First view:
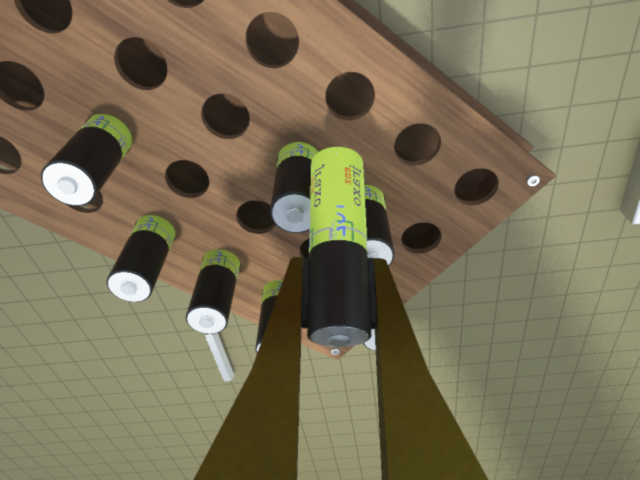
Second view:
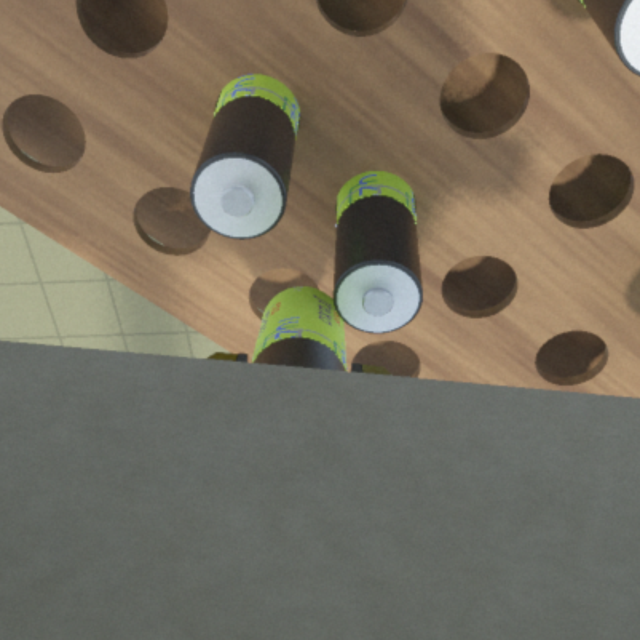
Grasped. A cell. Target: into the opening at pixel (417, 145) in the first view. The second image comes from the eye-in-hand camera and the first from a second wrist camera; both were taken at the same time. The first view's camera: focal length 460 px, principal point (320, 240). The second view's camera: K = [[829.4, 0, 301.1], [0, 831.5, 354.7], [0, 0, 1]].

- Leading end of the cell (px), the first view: (337, 163)
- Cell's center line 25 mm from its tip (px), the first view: (338, 240)
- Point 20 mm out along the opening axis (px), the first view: (428, 177)
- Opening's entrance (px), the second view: (172, 222)
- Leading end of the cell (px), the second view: (302, 325)
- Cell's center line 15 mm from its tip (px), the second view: (300, 353)
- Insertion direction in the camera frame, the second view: [0.06, -0.63, 0.77]
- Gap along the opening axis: 22.0 mm
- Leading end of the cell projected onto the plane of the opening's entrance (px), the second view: (309, 257)
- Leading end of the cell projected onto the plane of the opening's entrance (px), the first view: (335, 129)

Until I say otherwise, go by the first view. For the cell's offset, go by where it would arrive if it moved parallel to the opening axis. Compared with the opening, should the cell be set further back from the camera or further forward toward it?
Further back

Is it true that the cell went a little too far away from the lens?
No

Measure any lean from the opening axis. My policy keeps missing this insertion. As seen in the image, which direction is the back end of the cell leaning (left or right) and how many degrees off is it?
Left, 6 degrees

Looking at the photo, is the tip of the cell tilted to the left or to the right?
To the right.

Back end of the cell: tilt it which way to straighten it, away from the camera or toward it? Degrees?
Toward the camera, 20°

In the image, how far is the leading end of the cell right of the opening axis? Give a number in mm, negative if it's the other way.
-24.2
